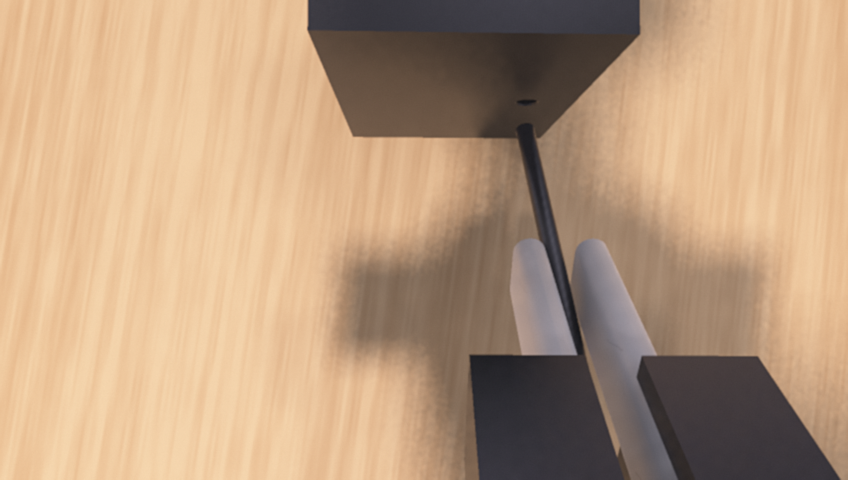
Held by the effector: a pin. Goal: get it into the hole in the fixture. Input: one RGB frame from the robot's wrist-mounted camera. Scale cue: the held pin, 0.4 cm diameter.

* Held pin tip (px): (524, 127)
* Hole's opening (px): (526, 102)
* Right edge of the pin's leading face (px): (533, 125)
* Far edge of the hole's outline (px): (526, 105)
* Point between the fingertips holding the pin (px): (556, 267)
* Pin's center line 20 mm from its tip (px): (542, 211)
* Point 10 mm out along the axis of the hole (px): (526, 149)
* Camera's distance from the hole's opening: 13.5 cm
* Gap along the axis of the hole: 4 mm
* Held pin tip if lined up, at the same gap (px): (526, 123)
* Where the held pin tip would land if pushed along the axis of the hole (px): (524, 107)
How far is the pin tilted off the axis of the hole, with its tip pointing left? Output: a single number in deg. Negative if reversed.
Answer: +10.8
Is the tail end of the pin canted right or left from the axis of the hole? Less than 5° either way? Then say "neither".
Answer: Right
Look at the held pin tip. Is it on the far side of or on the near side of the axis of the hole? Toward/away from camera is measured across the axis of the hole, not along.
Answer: Far side
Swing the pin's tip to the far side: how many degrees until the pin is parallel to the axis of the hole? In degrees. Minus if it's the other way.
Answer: -16.0
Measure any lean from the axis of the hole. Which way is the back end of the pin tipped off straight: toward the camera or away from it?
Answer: The back end is tipped toward the camera.
